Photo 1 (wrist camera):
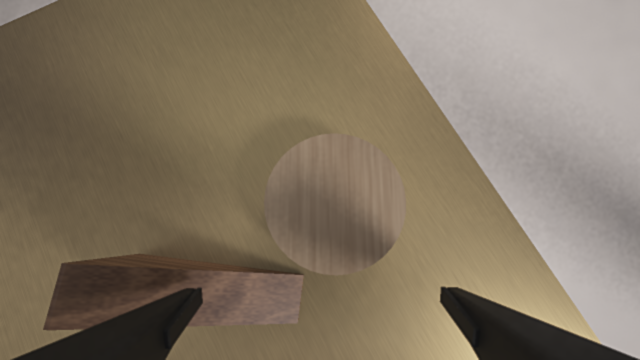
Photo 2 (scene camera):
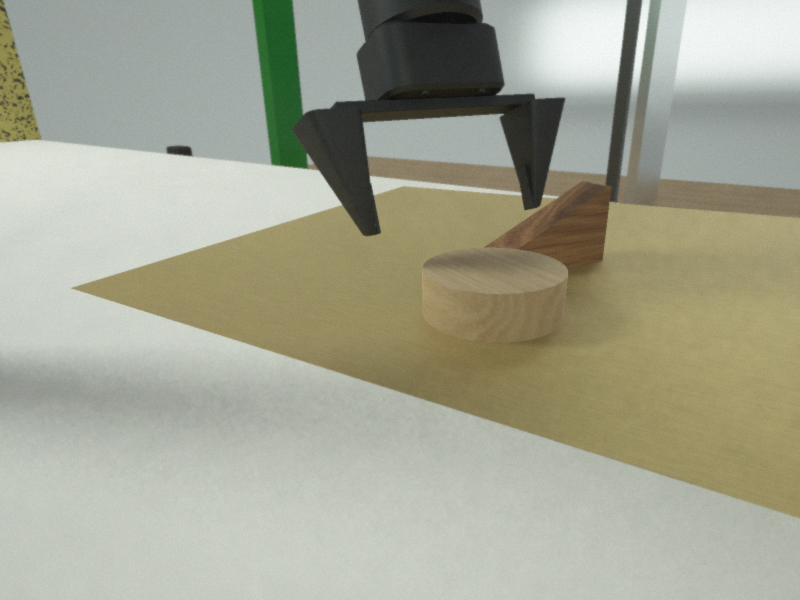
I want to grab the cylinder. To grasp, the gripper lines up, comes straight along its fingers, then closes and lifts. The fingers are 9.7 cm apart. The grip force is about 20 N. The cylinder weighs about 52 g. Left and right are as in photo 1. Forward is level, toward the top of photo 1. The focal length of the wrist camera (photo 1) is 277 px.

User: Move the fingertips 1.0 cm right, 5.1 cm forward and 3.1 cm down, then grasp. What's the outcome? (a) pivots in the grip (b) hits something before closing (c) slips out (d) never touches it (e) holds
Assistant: e

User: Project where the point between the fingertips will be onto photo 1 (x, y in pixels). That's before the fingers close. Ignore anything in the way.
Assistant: [338, 184]
